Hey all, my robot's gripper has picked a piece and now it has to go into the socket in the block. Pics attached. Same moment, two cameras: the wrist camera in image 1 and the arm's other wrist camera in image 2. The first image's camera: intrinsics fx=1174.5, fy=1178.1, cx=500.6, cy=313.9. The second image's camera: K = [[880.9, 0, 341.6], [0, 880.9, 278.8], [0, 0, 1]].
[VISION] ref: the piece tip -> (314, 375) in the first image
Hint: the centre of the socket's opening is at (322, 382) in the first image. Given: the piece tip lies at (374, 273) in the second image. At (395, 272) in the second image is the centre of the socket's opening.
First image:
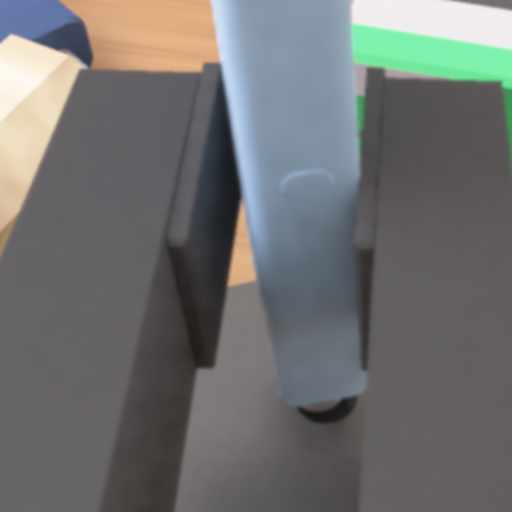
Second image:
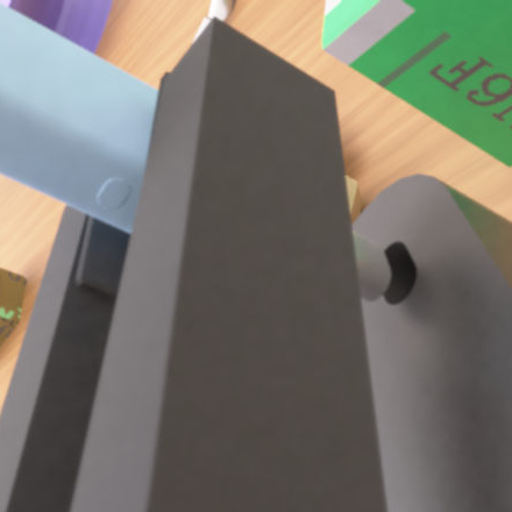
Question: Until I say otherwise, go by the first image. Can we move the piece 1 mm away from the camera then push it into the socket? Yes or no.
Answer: No. Tilt the piece's rear end 2° towards the camera, pivoting on its tip. Twist it 3° counterclockwise, as seen from its rear end. Then make that move, and push it straight in.
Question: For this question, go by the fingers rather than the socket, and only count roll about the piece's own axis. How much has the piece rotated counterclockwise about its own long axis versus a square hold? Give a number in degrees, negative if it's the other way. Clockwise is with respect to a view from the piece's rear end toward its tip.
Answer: 14
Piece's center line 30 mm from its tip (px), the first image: (277, 30)
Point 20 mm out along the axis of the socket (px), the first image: (304, 195)
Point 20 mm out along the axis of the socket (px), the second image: (209, 181)
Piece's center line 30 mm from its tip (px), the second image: (60, 115)
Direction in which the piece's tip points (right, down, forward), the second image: [0.78, 0.38, 0.49]
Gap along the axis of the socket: 2 mm
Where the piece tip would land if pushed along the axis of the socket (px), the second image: (394, 283)
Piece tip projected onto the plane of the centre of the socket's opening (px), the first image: (316, 394)
